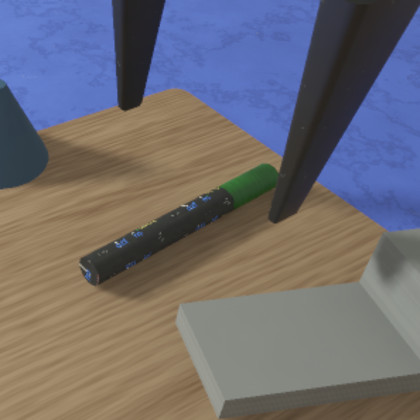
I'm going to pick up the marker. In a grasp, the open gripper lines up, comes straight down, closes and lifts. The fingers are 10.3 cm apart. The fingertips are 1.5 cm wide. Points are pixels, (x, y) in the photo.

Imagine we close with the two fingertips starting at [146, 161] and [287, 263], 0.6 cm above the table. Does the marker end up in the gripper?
Yes
